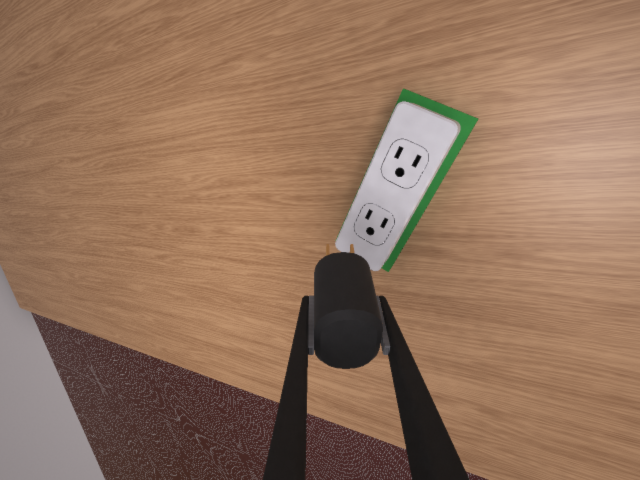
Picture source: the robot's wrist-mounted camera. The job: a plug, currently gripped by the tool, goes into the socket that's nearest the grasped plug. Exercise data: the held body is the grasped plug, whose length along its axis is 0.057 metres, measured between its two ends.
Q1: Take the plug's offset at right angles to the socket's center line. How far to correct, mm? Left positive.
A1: 2.3 mm

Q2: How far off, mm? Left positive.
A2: -2.3 mm

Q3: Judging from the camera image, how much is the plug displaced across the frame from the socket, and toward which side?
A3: 2.3 mm toward the right

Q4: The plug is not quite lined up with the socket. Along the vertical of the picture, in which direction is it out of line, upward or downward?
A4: Upward

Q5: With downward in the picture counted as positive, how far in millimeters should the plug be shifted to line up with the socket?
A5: +2.5 mm

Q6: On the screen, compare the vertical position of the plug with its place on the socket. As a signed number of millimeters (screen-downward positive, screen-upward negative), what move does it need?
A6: +2.5 mm

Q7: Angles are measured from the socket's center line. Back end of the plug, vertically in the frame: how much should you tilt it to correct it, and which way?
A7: 14°, up

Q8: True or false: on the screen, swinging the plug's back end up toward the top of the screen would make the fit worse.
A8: False

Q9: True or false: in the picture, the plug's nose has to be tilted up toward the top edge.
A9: False

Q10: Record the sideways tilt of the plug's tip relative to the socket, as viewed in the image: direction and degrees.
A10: Left, 27°

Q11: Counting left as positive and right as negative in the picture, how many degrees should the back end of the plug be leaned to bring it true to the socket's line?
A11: 27°

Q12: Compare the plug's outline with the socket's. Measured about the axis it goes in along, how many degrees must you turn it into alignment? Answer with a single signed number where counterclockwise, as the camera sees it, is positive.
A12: -18 degrees

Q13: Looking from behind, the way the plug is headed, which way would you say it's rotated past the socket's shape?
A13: Counterclockwise.

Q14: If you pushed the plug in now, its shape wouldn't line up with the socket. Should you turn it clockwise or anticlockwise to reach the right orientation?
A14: Turn it clockwise.
